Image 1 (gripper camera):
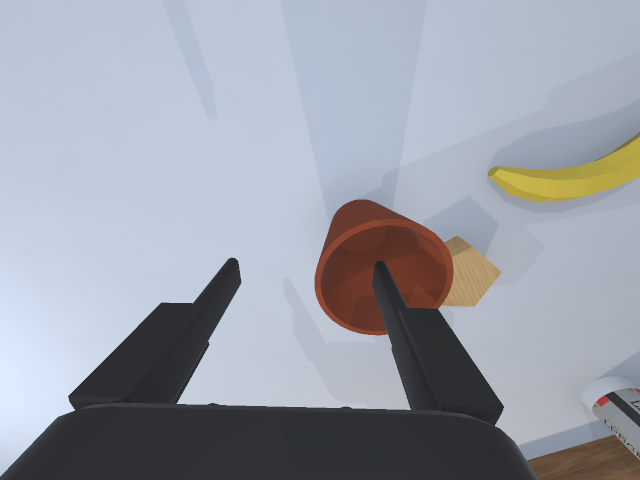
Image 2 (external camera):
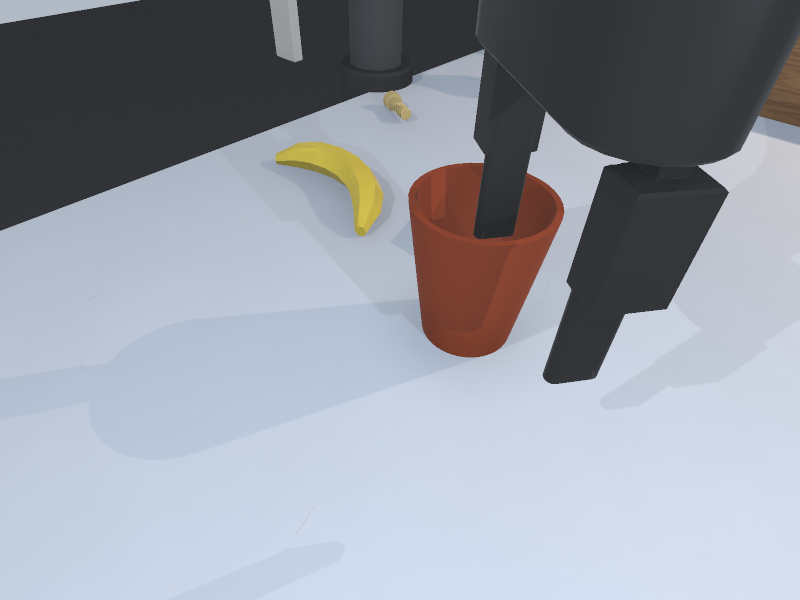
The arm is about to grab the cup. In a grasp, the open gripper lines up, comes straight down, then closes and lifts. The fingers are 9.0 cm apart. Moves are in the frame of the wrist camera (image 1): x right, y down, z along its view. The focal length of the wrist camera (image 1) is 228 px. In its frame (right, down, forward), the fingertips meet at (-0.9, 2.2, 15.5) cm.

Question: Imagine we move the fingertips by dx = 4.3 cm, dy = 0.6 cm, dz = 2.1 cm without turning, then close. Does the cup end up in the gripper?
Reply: Yes.

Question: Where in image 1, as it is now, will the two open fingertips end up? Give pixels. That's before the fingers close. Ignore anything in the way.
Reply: (305, 275) and (421, 277)

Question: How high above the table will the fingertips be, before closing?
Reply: 4.5 cm
